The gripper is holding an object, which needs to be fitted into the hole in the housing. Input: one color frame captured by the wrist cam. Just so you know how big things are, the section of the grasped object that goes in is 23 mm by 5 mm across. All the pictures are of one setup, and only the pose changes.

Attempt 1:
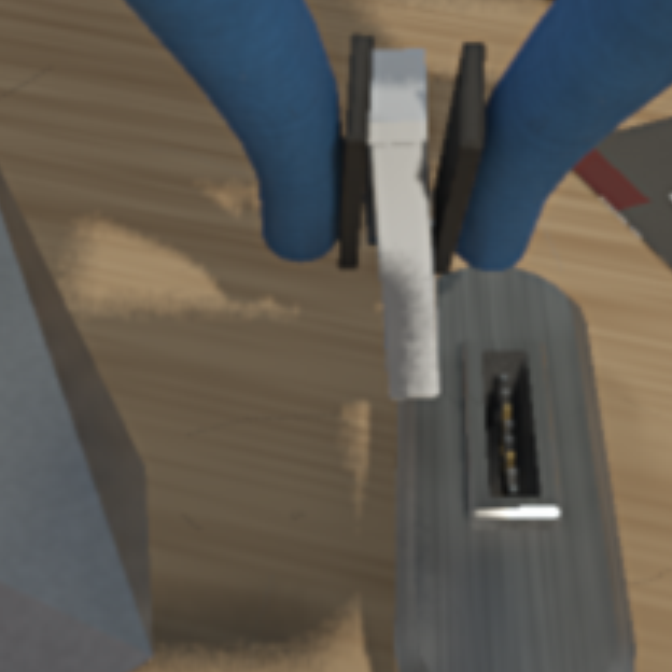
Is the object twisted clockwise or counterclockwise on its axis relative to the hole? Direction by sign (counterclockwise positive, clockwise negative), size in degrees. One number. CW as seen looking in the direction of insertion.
0
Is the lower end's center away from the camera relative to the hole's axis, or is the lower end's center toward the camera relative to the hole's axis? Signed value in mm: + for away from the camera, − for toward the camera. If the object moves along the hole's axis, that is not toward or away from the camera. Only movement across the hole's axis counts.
2
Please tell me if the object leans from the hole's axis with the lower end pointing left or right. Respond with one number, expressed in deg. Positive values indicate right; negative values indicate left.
5
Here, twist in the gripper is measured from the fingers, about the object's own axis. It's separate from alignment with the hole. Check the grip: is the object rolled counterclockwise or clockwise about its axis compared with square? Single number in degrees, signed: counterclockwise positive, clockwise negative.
-1
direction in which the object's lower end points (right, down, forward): [0.03, 0.94, 0.34]

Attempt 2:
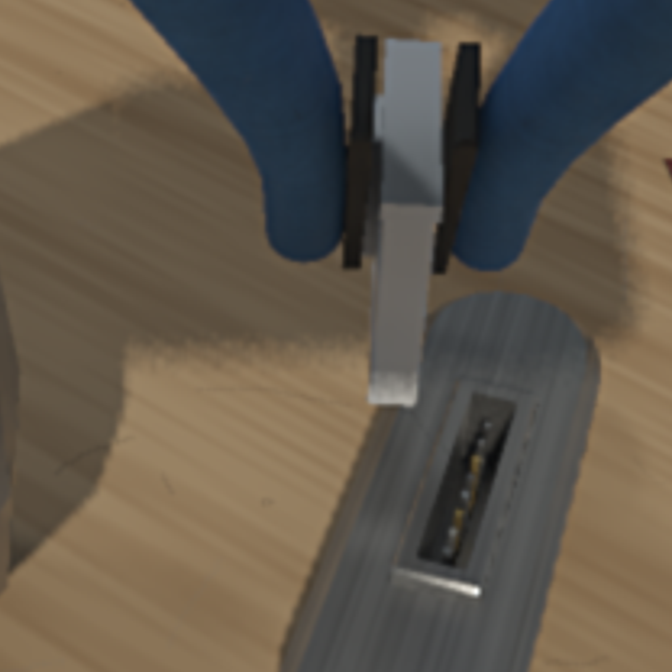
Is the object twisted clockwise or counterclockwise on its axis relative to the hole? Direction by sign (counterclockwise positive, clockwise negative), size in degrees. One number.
15
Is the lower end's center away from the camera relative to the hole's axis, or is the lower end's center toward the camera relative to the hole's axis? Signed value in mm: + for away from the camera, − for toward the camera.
13
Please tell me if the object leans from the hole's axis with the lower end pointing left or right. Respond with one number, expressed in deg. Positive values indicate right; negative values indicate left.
0
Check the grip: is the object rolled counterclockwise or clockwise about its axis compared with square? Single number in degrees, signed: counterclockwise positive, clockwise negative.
0
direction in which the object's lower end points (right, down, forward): [-0.12, 0.75, 0.65]

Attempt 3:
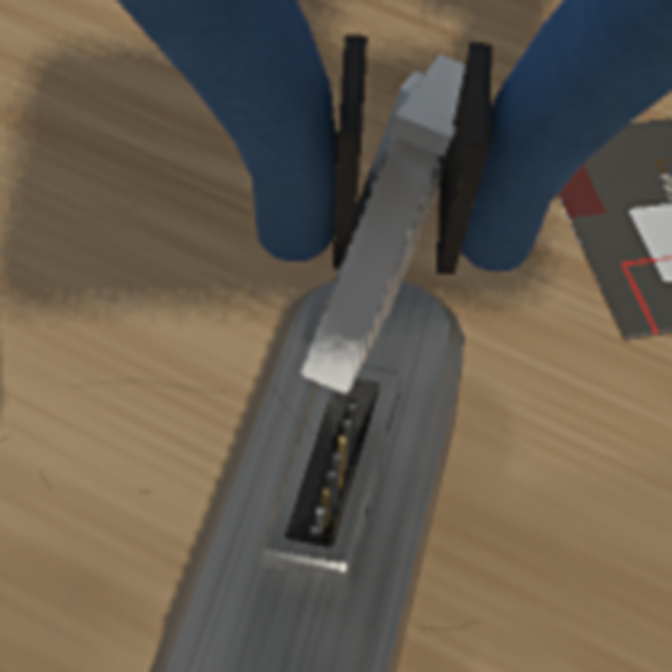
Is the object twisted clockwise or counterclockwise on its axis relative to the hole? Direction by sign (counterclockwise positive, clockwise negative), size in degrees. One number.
-4
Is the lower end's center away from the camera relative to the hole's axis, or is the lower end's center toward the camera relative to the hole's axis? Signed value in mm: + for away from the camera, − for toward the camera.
4
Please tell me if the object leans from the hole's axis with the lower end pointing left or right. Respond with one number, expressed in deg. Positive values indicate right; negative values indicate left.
-16
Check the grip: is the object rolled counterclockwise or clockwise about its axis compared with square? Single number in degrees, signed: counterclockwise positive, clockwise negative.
-12
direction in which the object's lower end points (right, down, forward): [-0.36, 0.88, 0.31]

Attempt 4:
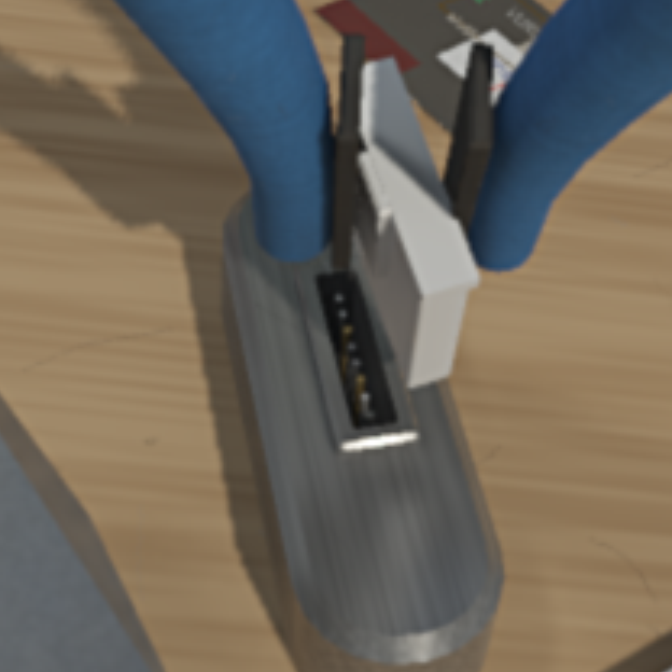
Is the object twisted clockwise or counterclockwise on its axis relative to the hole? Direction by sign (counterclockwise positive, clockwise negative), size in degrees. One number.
7
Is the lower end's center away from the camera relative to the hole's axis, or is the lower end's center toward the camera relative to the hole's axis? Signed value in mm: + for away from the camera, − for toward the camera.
-1
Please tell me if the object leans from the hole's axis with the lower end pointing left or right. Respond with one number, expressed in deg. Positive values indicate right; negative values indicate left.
1
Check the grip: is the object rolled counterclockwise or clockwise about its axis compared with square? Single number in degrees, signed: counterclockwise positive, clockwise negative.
21
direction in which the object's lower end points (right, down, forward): [-0.11, 0.45, 0.89]

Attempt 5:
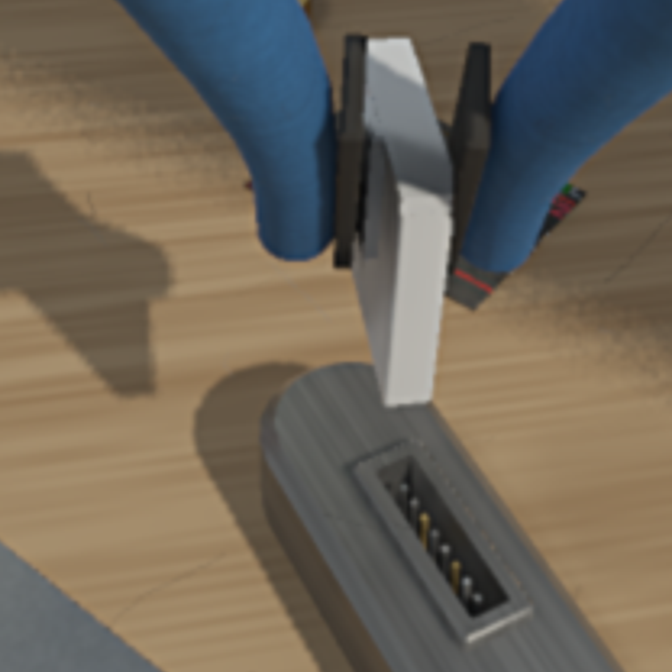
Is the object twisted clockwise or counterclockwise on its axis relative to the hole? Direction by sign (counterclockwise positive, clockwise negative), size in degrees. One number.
-18
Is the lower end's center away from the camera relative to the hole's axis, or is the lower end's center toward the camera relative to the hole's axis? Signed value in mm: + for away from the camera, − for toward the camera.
7
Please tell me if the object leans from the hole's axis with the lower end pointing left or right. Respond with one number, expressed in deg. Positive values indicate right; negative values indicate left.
-2
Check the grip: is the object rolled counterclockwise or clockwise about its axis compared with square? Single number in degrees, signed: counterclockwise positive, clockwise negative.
12
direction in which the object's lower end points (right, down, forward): [-0.12, 0.77, 0.63]

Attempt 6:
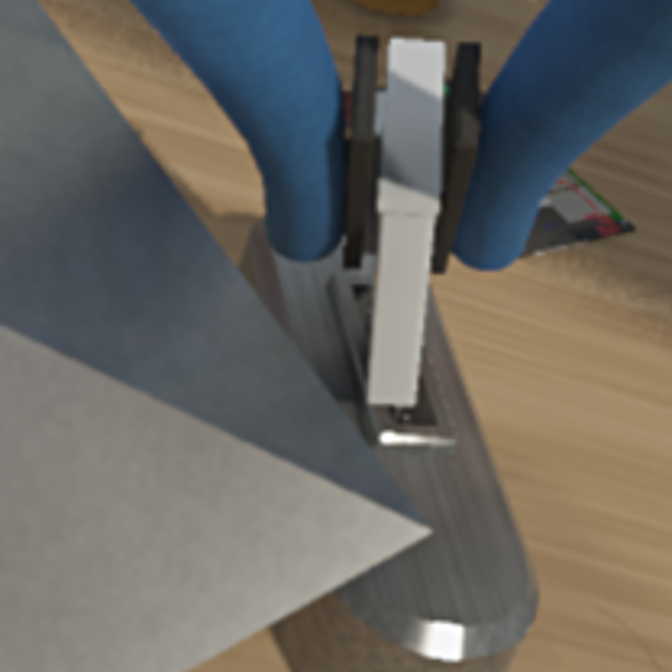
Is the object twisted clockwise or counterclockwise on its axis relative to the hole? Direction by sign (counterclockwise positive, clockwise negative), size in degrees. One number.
-14
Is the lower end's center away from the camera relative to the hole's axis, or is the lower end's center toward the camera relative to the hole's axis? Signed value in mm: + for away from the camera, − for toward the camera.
-2
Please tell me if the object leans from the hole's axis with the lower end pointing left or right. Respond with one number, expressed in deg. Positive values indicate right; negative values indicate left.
12
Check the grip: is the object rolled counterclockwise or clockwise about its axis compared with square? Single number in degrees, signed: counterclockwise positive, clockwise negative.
-2
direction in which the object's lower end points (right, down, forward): [-0.12, 0.77, 0.63]

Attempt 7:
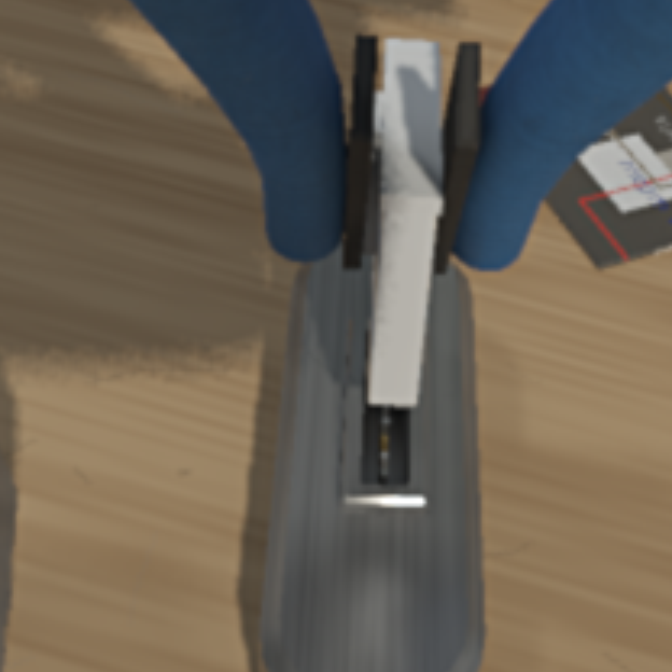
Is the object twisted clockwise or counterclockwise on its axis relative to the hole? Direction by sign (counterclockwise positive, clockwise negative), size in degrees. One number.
0
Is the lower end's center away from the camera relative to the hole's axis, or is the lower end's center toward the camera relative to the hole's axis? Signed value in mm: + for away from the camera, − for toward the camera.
0
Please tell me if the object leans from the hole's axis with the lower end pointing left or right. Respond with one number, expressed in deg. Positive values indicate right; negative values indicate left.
0
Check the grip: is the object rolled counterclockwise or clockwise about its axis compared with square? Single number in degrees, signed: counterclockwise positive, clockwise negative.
0
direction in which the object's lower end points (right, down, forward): [-0.12, 0.77, 0.63]

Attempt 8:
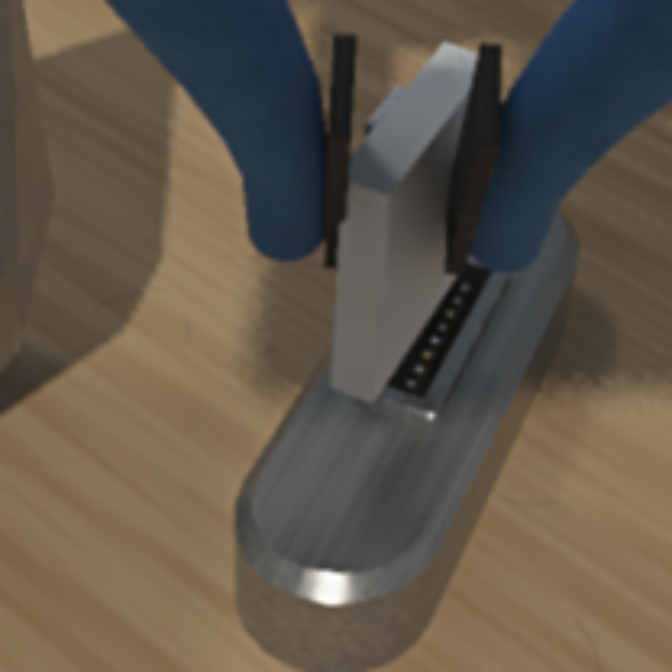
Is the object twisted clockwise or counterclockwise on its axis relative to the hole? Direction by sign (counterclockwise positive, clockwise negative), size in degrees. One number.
-3
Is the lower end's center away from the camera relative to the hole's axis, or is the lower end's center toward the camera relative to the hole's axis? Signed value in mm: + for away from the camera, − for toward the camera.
-12
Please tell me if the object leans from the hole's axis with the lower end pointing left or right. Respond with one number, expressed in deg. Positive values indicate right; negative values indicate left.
-1
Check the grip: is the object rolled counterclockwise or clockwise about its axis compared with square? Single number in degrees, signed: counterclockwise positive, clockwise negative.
-25
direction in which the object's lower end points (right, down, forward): [-0.12, 0.77, 0.63]
